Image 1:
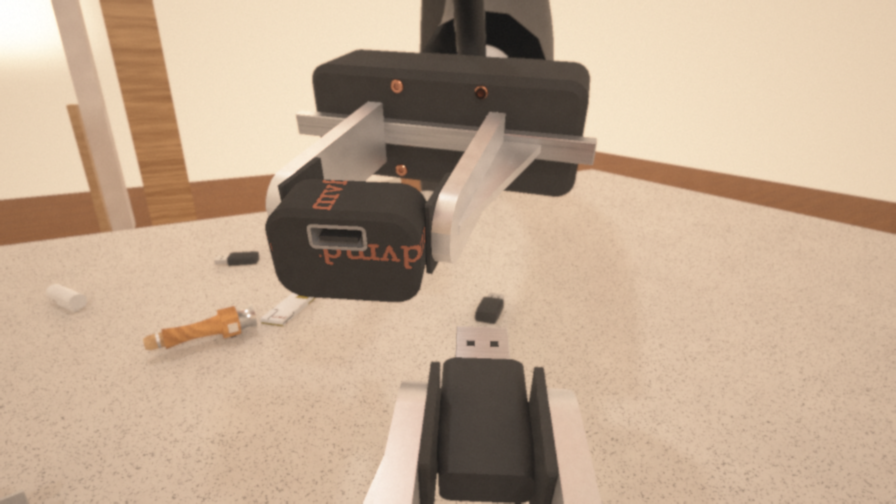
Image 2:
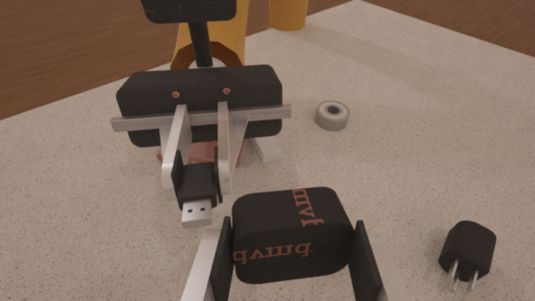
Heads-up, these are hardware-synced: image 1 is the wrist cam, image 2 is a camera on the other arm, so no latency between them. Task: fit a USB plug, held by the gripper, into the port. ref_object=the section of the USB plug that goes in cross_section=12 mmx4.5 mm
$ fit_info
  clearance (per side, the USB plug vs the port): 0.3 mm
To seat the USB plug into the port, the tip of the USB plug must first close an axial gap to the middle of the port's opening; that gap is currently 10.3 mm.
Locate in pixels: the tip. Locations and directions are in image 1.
(481, 333)

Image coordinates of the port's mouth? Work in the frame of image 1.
(337, 237)

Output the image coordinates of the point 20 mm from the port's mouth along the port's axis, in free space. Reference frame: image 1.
(308, 289)

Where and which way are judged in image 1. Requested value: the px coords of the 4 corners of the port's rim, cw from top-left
(309, 227), (362, 229), (364, 248), (313, 245)

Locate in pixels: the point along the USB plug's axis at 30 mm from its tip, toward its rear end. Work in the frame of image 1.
(484, 447)

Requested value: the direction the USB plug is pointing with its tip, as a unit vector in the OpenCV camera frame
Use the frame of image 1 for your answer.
[0.04, -0.55, 0.83]

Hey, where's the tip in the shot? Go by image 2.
(196, 223)

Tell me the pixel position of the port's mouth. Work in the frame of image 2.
(286, 200)

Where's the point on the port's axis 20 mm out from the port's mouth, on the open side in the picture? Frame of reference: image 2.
(277, 167)

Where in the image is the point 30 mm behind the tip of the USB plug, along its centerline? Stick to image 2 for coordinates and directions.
(199, 178)

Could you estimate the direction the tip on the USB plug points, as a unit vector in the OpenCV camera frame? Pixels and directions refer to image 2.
[0.17, 0.55, -0.82]

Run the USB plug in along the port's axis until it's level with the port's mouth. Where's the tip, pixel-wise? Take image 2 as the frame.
(194, 244)

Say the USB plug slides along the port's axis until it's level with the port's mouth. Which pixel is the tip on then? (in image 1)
(482, 305)

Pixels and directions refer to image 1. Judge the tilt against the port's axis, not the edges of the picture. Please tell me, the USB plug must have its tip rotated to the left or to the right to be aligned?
To the right.

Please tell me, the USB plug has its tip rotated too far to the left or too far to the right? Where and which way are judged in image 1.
Too far to the left.

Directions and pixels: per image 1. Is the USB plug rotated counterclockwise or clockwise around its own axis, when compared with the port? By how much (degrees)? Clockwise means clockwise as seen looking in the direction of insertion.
0°

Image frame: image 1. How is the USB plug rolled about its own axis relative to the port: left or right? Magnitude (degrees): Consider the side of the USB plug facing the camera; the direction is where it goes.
0°

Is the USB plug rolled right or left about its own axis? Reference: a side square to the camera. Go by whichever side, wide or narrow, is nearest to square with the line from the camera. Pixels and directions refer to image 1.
Right

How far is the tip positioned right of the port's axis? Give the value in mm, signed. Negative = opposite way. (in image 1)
39.0

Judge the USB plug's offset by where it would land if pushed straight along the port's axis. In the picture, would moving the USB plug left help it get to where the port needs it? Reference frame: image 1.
Yes

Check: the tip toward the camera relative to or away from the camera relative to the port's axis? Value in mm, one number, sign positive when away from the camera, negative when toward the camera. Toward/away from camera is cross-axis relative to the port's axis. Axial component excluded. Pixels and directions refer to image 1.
9.2

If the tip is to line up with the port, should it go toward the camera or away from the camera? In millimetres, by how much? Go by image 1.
Toward, 9.2 mm

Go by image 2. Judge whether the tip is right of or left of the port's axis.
Left

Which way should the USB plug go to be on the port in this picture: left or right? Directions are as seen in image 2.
right
